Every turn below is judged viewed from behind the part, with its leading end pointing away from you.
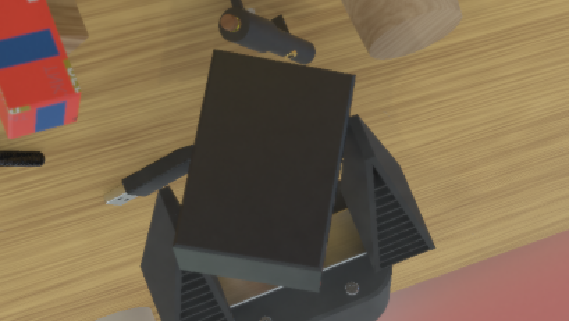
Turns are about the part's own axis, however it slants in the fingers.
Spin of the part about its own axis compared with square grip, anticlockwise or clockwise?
Anticlockwise
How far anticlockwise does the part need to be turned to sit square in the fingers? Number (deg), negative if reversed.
-32
